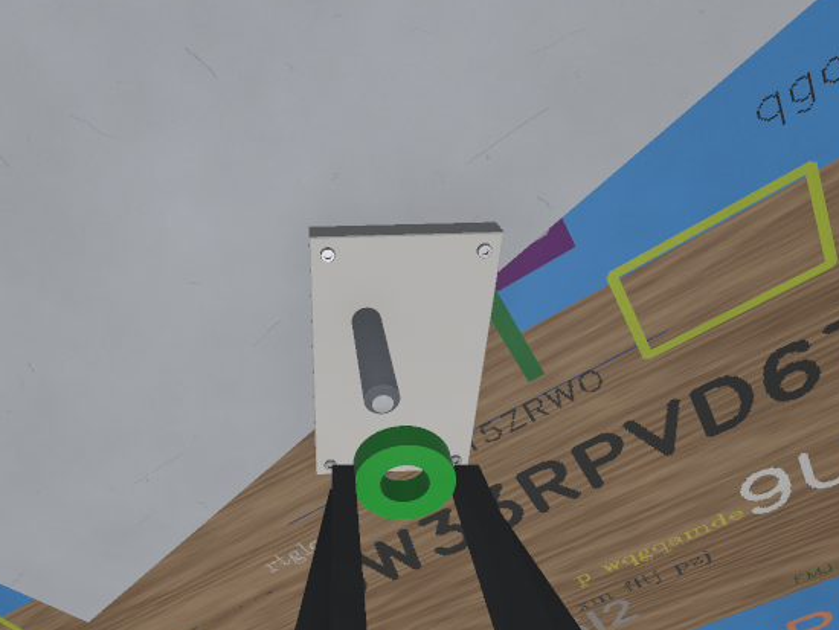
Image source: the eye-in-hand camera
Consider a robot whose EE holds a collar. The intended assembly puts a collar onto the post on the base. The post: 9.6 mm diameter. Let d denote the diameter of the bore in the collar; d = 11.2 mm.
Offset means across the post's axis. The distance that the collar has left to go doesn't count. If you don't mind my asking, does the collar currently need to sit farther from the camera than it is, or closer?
closer
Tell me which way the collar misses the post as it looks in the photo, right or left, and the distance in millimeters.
Right, 1.6 millimeters
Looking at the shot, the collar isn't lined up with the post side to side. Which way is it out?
Right
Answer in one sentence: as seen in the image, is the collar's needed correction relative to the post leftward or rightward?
Its needed correction is leftward.
